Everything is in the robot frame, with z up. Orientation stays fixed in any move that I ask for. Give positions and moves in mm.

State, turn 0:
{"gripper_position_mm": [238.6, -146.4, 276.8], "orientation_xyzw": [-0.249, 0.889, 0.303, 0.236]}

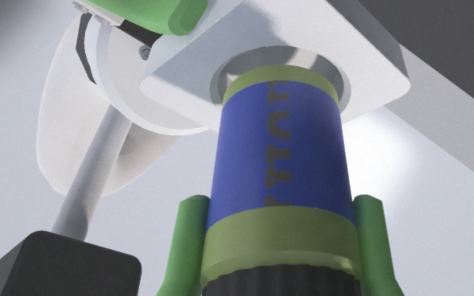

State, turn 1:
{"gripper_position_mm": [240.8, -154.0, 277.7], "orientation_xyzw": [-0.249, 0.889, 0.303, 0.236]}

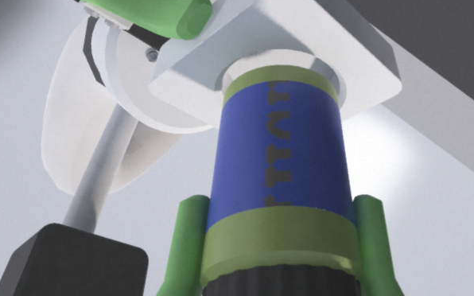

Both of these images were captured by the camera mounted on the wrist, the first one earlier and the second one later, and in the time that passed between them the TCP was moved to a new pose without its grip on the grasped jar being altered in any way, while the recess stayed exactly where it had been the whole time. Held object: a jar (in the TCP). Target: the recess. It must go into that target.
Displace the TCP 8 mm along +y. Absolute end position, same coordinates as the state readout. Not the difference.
[240.8, -146.0, 277.7]
